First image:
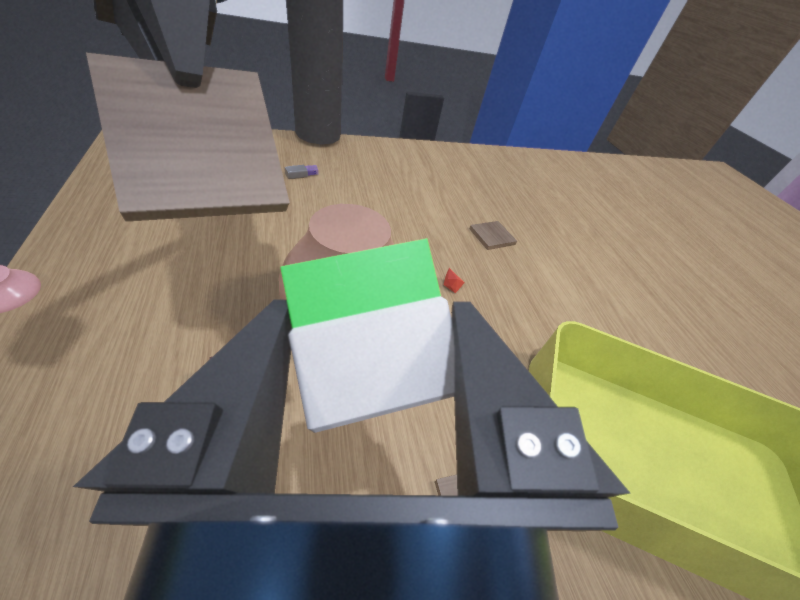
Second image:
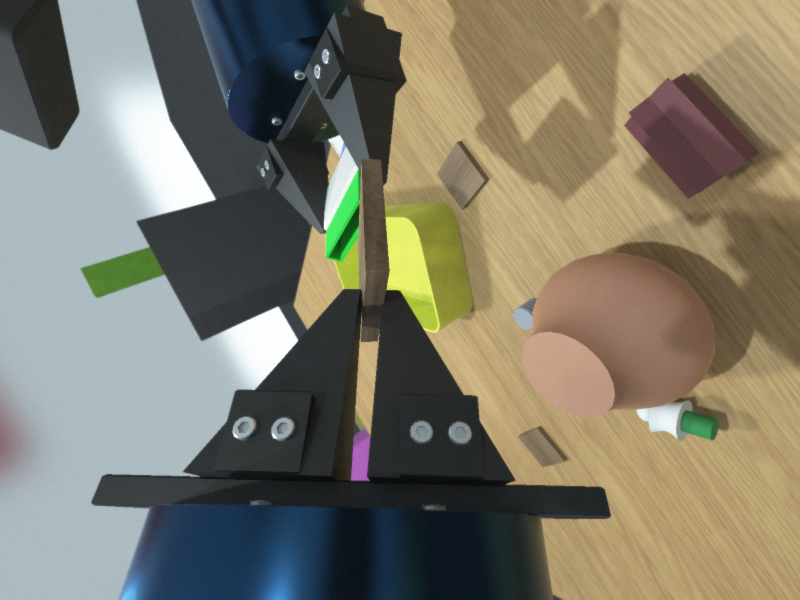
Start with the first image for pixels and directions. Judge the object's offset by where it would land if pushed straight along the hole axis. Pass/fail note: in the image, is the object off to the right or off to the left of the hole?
Off to the left

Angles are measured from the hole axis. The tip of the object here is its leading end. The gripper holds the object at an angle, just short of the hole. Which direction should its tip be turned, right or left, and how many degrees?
Left, 2.0 degrees

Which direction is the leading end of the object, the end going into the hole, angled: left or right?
right

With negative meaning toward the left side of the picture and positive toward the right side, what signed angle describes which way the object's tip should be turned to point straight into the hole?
-2.0°

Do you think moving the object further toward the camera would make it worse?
Yes

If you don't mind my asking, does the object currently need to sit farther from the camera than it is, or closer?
farther
